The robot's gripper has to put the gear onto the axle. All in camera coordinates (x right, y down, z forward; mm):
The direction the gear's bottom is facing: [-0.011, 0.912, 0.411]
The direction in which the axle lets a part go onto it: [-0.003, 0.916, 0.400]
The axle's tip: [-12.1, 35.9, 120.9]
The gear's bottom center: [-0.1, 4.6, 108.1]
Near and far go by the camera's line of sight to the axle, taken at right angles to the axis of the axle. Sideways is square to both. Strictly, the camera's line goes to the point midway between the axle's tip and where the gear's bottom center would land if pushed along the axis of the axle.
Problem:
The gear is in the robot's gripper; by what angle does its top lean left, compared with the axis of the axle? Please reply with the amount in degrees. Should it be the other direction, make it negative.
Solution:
0
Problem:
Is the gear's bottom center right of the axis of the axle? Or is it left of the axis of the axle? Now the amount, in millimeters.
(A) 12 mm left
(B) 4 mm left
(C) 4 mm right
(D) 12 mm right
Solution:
D
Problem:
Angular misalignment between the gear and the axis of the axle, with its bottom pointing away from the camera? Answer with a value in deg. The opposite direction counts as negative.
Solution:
1
